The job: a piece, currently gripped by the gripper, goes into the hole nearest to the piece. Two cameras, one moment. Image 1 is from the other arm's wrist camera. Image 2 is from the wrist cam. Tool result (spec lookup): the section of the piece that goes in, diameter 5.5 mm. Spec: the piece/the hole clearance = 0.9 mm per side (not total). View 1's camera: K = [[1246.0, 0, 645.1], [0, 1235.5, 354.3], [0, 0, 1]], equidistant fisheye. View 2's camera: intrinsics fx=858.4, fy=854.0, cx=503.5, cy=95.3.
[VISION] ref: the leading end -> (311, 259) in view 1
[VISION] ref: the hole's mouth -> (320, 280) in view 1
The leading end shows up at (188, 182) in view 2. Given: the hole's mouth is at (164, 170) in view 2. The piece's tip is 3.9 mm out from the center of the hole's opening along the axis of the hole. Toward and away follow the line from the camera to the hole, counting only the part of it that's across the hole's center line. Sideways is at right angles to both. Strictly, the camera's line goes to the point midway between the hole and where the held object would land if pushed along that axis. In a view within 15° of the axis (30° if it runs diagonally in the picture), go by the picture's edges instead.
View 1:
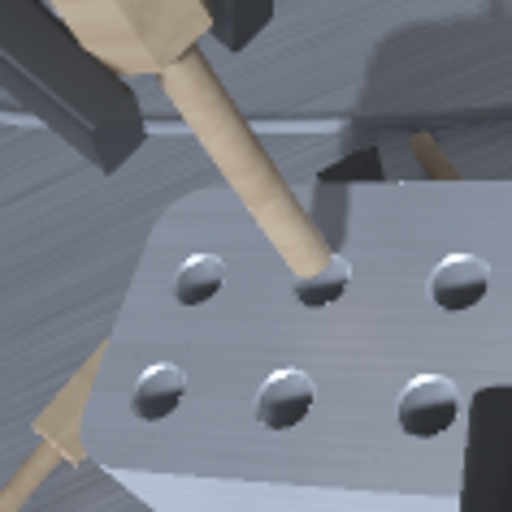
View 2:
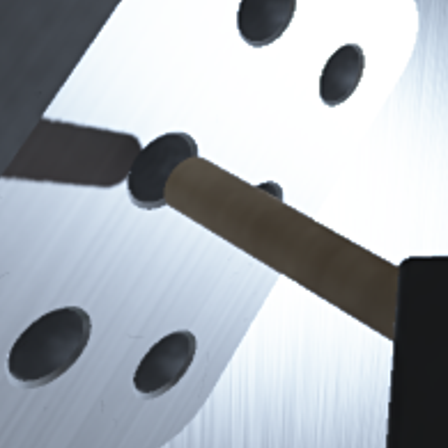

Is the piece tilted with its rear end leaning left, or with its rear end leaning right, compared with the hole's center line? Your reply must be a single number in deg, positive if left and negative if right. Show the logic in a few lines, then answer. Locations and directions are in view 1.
Leading end at (311, 259)
30 mm back along its center line: (205, 103)
If it were straight, that would be at (203, 104)
The difference has a component of 1.3 px right
At about 9.34 px/mm, that's 1.3 / 9.34 = 0.1 mm
Its rear end leans asin(0.1 / 30) = 0° that way
So: 0

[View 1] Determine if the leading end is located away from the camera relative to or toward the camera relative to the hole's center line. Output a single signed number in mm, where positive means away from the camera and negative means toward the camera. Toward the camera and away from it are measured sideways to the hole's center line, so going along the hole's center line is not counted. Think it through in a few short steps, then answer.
View 1: leading end at (311, 259), hole at (320, 280)
View 2: leading end at (188, 182), hole at (164, 170)
Let g be the gap along the axis, d the offset away from view 1's camera, and s the offset to the right in view 1
s ≈ 0.6 mm
In view 1 it looks 2.9 mm out along the axis: 0.67 g + 0.74 d = 2.9
In view 2 it looks 2.5 mm out along the axis: 0.75 g - 0.44 d - 0.5 s = 2.5
Solving: g = 3.9 mm, d = 0.4 mm
So: 0.4
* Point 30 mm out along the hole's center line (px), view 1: (215, 131)
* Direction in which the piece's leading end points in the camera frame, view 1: [0.18, 0.50, 0.85]
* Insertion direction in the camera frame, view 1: [0.18, 0.50, 0.85]
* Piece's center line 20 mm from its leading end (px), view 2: (349, 276)
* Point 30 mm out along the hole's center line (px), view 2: (406, 314)
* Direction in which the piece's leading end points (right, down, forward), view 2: [-0.84, -0.36, 0.42]
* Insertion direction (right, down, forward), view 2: [-0.83, -0.36, 0.42]
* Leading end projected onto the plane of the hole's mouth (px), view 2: (161, 166)
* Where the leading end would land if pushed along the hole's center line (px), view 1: (323, 276)
